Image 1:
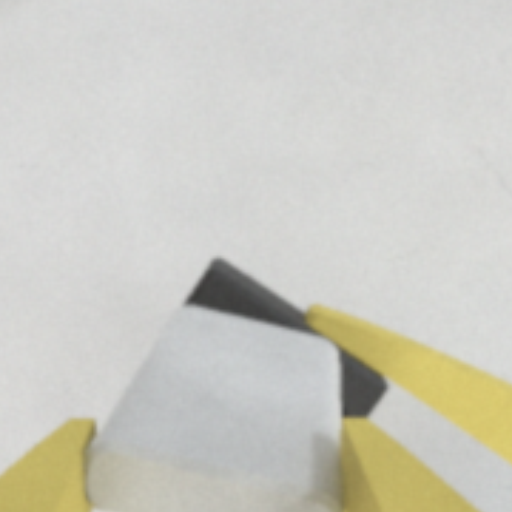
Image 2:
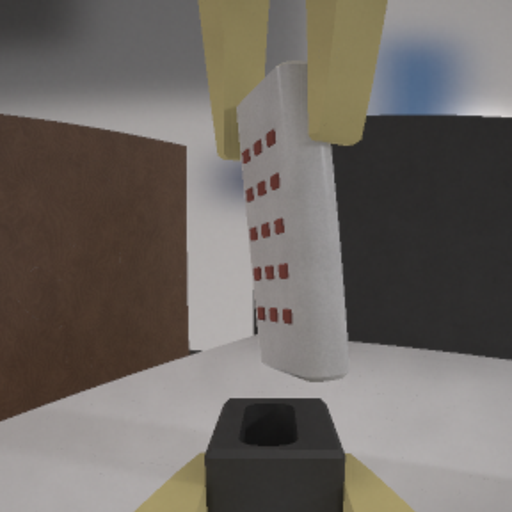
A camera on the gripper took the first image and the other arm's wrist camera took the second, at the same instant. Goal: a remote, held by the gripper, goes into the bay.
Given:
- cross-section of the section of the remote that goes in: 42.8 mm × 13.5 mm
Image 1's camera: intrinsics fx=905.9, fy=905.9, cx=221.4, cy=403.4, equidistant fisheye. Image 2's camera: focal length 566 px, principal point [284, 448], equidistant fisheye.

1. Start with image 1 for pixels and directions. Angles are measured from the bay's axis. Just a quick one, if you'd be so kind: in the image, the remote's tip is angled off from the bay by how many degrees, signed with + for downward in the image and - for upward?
-5°
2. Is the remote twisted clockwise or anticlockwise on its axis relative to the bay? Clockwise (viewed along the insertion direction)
anticlockwise
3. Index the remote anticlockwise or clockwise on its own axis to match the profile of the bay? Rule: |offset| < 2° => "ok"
clockwise
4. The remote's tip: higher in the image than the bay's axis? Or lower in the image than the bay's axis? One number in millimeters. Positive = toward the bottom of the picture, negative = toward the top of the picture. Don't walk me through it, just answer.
-14.2
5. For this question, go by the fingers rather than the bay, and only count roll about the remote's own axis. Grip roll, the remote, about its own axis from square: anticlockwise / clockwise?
clockwise
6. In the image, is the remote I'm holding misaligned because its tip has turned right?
Yes
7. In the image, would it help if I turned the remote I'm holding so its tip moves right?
No
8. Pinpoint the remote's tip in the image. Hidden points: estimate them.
[251, 345]
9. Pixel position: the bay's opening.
[269, 388]
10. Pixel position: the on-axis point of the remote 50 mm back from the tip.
[231, 423]
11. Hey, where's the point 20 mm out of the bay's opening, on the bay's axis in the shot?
[269, 411]
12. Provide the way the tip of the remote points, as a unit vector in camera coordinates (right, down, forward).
[0.11, -0.36, 0.93]
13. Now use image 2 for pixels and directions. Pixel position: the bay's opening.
[269, 421]
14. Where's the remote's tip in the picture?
[302, 370]
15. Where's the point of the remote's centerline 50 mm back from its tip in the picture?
[286, 197]
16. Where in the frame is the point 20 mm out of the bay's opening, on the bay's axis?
[269, 349]
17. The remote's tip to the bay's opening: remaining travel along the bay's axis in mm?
12.3 mm
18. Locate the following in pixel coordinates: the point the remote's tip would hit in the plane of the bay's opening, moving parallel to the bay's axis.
[301, 411]
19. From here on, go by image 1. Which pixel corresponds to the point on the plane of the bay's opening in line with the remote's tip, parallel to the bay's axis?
[252, 334]
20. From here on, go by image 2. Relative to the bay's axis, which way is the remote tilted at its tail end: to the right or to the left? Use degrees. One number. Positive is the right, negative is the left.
-6
